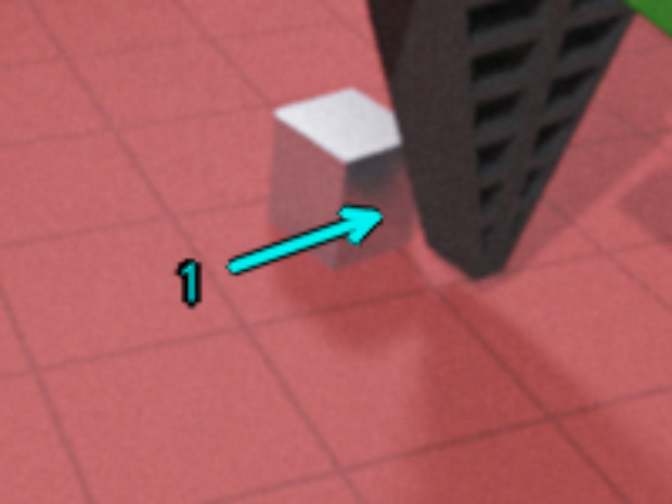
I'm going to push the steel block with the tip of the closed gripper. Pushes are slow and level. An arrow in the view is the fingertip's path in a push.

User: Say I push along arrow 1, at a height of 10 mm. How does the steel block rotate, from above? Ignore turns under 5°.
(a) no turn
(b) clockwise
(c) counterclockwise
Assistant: c
